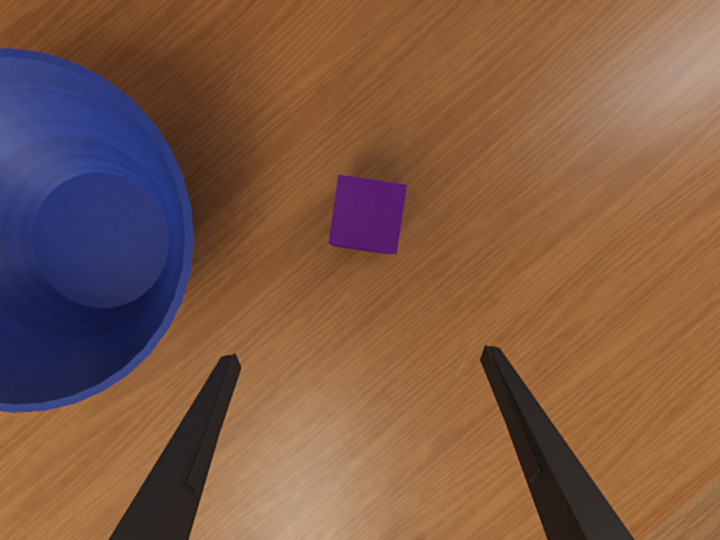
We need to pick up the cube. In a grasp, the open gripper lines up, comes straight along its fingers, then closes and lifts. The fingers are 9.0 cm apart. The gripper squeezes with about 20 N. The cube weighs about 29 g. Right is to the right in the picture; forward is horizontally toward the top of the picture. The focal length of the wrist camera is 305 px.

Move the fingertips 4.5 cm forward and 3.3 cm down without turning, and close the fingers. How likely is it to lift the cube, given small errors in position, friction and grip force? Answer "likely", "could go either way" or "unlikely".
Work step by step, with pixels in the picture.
Open fingertips: (264, 242) and (454, 236)
Their height above the table: 2.7 cm
Way in: clear.
The fingers overlap it by 0.7 cm from their tips.
Width at the pads: 3.2 cm
Once gripped, the pads press on it about 5° from head-on.
Weight: about 29 g
Center of mass: (366, 218)
The pads can hold that.
Answer: likely

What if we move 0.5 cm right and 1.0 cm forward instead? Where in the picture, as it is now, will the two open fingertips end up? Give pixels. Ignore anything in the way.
(252, 333) and (496, 325)

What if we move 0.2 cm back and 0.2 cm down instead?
(240, 363) and (480, 355)

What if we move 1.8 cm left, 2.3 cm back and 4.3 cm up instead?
(90, 521) and (481, 507)

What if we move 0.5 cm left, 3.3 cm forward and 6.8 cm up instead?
(15, 286) and (637, 267)
